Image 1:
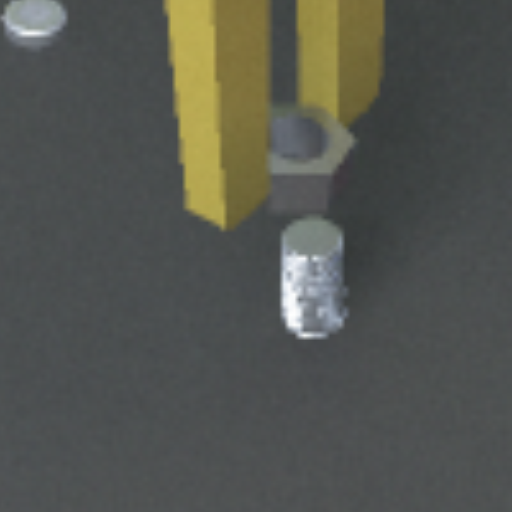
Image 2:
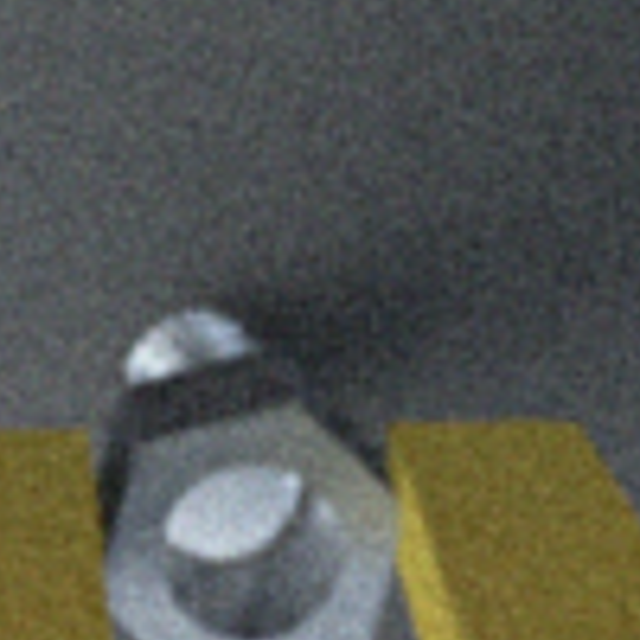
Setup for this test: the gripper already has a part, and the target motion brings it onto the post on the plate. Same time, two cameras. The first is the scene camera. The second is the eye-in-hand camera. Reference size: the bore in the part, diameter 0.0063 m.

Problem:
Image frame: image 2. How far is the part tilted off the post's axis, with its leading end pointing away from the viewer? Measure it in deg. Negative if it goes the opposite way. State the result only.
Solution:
-5.7

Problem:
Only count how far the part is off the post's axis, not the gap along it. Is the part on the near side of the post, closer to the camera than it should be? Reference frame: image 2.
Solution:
Yes

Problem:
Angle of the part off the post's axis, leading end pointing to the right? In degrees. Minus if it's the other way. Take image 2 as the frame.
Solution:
-3.1
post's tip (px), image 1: (312, 237)
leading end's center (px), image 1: (291, 178)
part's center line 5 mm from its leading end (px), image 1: (297, 139)
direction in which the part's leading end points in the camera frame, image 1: [-0.14, 0.71, 0.69]
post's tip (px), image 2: (219, 483)
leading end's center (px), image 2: (229, 486)
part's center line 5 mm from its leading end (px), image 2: (251, 553)
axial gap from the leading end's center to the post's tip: 6 mm
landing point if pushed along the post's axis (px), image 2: (216, 422)
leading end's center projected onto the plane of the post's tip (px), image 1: (292, 227)

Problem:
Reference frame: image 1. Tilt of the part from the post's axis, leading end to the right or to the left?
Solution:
left

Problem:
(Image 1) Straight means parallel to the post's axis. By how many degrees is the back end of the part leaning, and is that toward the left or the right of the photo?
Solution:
6.5°, toward the right.
